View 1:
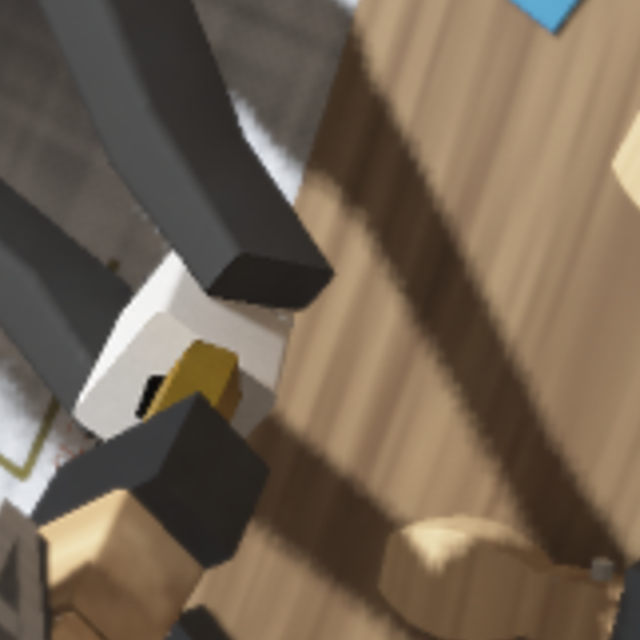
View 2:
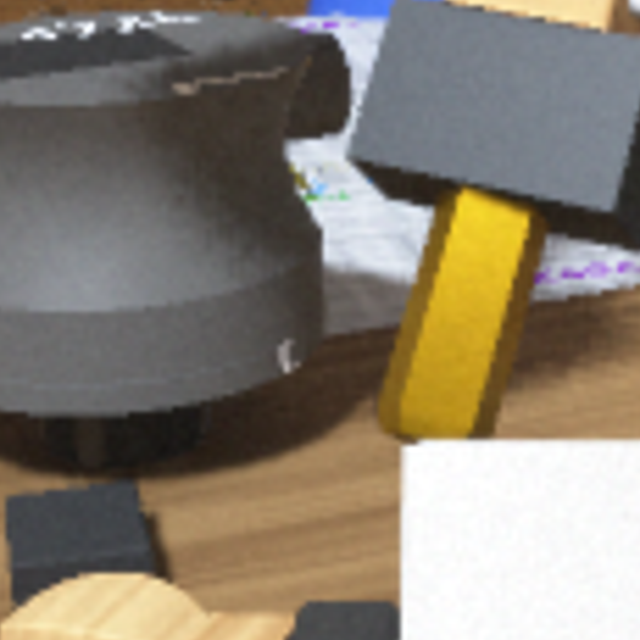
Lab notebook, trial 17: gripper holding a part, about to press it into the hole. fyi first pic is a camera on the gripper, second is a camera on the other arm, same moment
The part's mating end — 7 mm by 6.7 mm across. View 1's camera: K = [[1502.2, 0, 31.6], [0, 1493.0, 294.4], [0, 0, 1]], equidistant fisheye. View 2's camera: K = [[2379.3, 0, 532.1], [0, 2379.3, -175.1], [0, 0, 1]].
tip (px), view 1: (212, 366)
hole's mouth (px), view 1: (173, 406)
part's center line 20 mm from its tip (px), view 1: (140, 510)
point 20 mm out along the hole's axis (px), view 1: (133, 515)
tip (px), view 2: (428, 445)
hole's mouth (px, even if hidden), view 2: (532, 459)
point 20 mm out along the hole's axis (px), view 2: (532, 122)
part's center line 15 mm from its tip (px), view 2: (497, 199)
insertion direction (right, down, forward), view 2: [0.00, 0.93, -0.37]
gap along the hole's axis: 0.8 mm
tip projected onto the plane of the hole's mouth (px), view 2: (428, 459)
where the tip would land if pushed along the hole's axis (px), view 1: (213, 362)
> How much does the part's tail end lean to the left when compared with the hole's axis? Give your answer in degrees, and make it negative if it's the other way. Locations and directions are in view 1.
5
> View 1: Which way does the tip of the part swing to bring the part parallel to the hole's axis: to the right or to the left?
left
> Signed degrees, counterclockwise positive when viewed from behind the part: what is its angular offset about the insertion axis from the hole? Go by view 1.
-14
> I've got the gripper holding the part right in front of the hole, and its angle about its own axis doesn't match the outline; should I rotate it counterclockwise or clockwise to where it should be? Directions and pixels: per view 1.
Rotate it 14° counterclockwise.
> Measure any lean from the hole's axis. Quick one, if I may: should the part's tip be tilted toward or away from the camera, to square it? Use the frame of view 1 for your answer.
Away
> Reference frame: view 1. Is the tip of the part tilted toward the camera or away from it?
toward
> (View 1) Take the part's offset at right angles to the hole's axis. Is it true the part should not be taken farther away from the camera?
No
